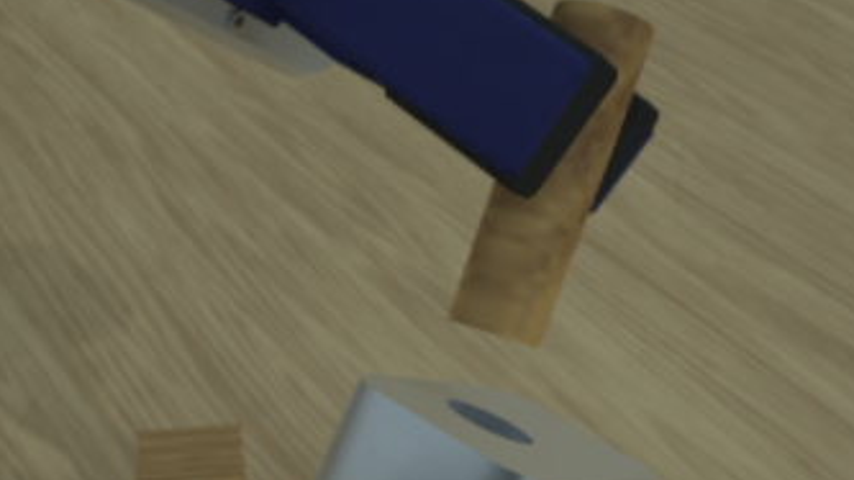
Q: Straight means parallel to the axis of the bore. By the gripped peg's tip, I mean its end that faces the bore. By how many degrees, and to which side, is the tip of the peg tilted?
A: 7° to the right
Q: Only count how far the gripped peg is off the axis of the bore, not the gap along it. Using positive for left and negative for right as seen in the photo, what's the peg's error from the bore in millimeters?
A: +5.8 mm
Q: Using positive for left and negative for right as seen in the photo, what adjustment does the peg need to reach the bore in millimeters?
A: -5.8 mm
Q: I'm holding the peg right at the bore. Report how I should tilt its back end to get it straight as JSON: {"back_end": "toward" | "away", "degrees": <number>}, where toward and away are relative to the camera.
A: {"back_end": "toward", "degrees": 6}
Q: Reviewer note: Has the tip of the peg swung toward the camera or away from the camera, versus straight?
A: The tip has swung 6° toward the camera.
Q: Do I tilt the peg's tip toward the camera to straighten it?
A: No.
